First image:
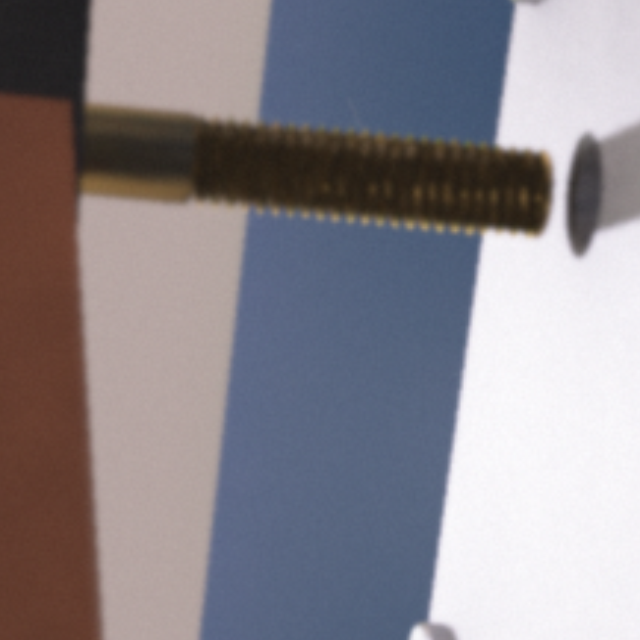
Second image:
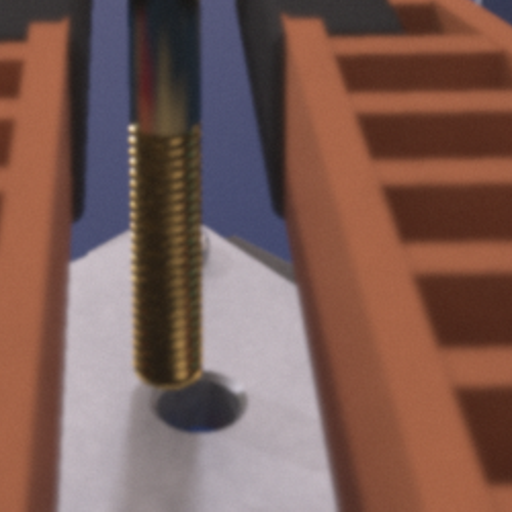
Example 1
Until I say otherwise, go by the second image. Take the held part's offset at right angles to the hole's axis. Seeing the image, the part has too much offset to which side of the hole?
The left

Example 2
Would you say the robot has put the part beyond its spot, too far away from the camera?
Yes

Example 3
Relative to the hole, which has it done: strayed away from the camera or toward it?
away

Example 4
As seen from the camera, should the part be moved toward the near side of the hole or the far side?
near
